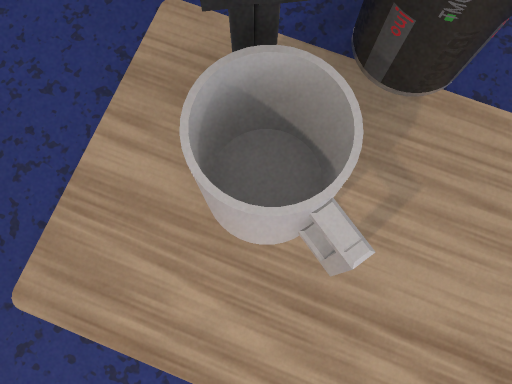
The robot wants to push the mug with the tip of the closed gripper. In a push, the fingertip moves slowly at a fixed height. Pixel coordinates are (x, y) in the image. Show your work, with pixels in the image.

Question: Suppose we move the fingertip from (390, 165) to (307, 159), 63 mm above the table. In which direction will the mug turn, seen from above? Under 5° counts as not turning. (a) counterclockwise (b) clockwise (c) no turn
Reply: Center of mass: (275, 173)
The line of the push goes through the center of mass.
That leaves almost no lever to turn it.
Answer: c
